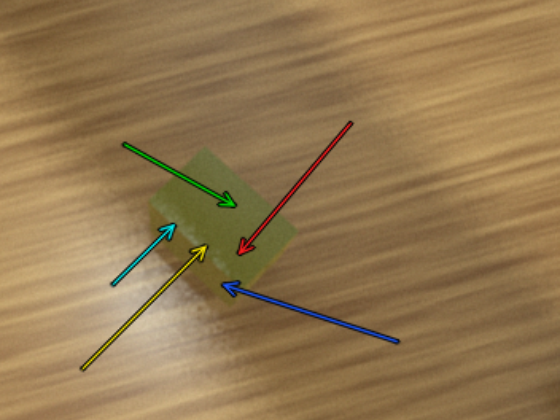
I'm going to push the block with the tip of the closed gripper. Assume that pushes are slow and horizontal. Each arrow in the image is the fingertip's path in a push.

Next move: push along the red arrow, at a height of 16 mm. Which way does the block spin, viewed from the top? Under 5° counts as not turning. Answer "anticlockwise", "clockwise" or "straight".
clockwise
